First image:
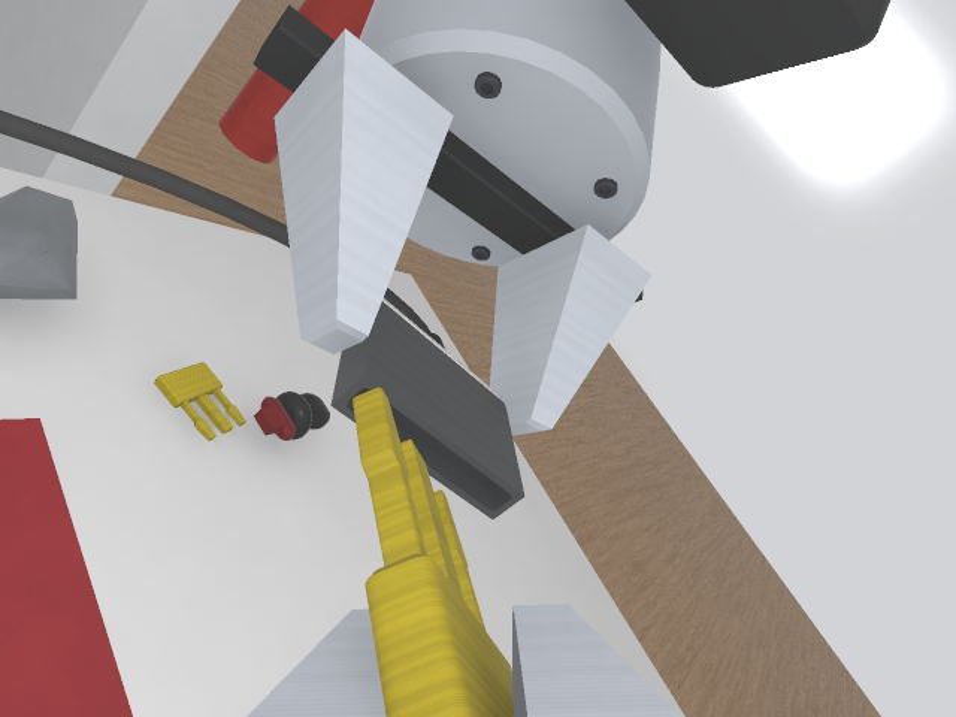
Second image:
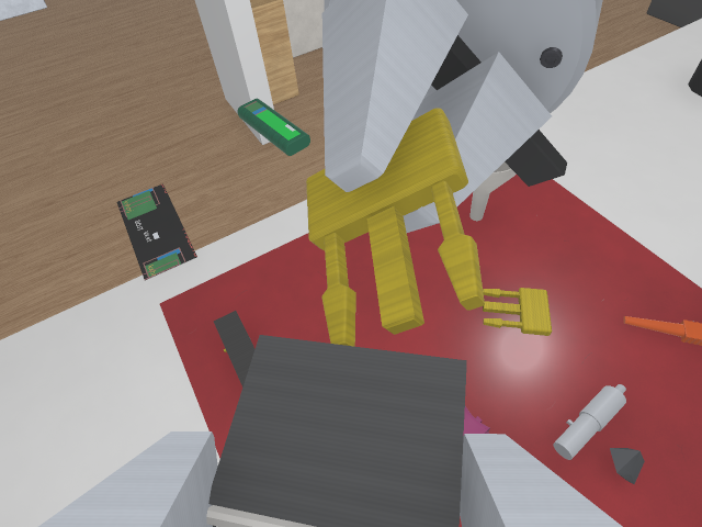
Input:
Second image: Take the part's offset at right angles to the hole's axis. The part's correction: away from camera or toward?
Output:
Away from the camera.
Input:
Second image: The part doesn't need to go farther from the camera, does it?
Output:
Yes, it does.
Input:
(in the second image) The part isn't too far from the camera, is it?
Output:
No, it isn't.
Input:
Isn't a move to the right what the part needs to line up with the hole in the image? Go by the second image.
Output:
No
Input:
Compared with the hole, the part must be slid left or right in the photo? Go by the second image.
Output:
Left
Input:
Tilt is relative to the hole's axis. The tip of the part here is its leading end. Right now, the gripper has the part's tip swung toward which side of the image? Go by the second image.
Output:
Right
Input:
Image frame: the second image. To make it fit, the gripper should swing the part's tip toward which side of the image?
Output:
Left
